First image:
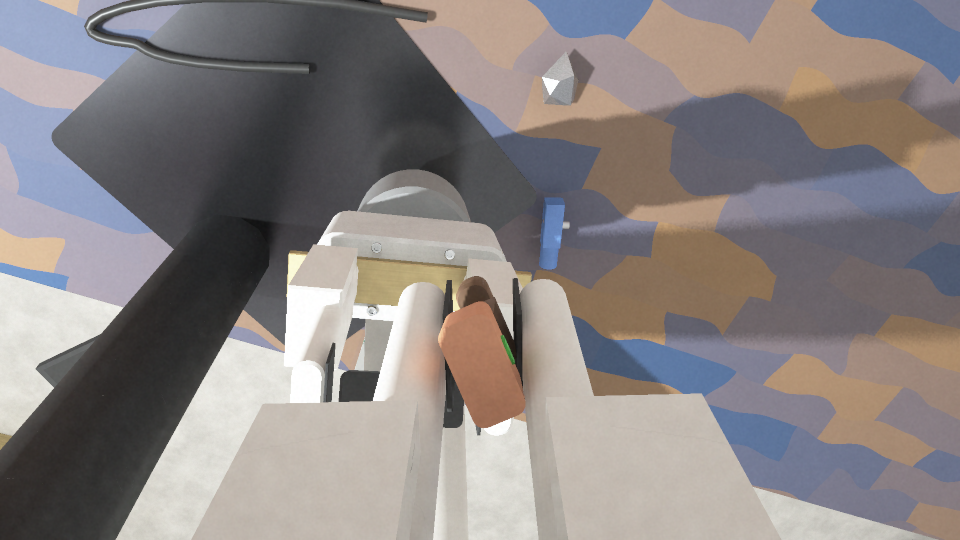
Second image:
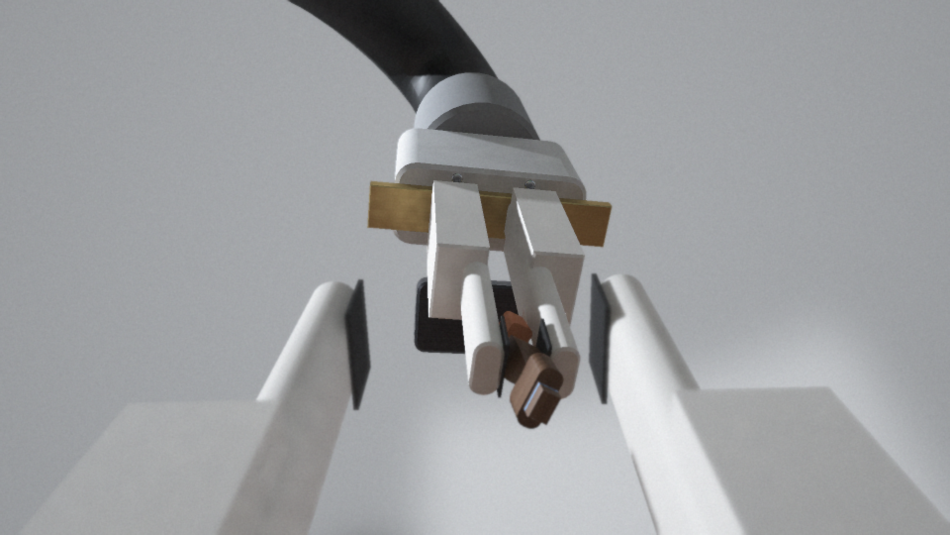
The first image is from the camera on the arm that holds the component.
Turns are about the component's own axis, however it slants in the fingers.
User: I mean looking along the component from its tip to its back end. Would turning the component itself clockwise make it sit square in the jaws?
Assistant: no
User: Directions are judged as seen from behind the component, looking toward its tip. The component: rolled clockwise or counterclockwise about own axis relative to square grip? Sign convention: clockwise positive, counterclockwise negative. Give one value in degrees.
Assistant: -22.0
